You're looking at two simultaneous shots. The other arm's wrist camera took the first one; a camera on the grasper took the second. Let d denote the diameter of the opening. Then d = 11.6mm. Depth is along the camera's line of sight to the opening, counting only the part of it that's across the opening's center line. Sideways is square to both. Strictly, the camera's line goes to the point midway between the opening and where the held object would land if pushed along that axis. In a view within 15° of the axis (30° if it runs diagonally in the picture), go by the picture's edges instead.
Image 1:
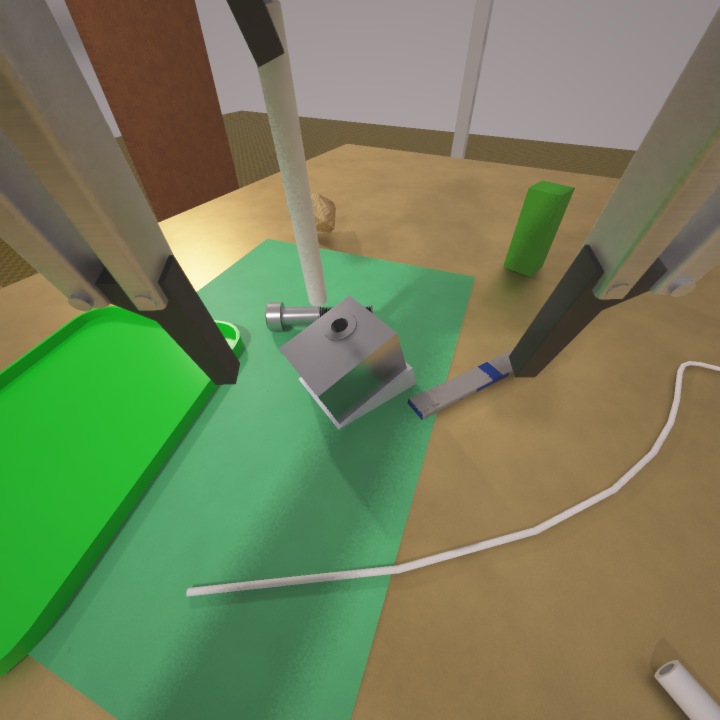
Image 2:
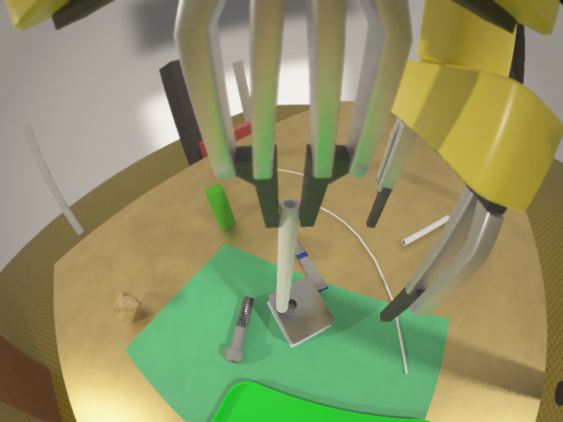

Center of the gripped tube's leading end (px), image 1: (318, 299)
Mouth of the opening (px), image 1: (339, 325)
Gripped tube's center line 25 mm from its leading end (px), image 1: (312, 267)
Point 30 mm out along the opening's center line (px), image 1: (322, 292)
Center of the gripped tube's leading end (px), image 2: (282, 307)
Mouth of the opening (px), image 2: (291, 304)
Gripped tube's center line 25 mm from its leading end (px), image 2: (282, 296)
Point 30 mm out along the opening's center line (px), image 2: (292, 297)
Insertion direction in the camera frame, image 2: [0.01, 0.58, 0.81]
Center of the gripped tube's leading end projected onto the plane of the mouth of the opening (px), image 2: (282, 310)
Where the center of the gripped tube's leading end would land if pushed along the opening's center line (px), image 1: (327, 317)

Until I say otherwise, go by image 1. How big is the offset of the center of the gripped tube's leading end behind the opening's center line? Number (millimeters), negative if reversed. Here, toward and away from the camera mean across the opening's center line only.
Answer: 11

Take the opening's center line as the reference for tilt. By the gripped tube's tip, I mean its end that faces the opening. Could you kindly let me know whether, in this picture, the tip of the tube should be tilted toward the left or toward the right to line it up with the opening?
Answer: The tip should be tilted toward the right.

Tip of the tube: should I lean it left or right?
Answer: Right.

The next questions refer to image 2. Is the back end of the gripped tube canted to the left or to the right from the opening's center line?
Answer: Right

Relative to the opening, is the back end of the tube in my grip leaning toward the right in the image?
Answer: Yes
